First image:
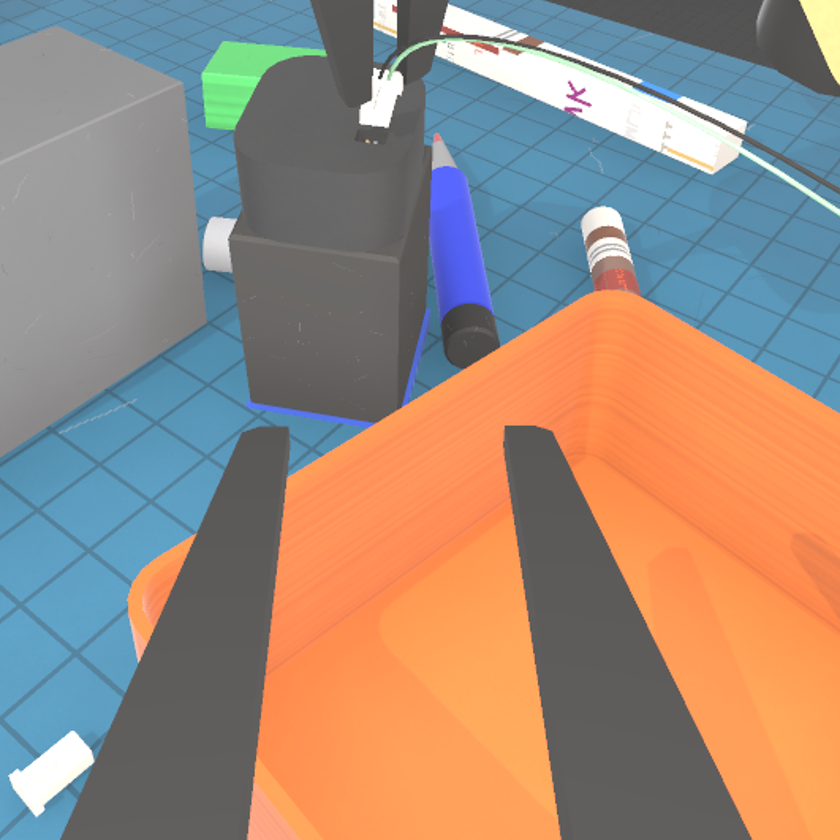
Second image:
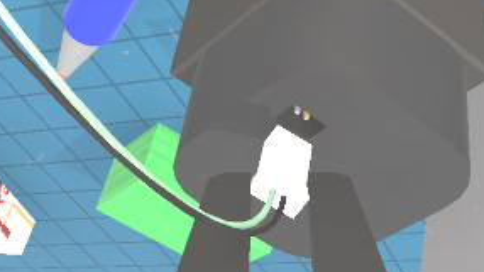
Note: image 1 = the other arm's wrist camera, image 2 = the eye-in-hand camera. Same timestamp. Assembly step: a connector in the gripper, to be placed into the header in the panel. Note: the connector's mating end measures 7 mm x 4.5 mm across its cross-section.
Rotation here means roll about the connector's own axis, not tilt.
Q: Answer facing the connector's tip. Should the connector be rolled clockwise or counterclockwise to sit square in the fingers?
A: clockwise
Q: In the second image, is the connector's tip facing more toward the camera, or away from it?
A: away
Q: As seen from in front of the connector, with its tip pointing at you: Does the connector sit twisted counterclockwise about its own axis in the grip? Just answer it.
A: yes
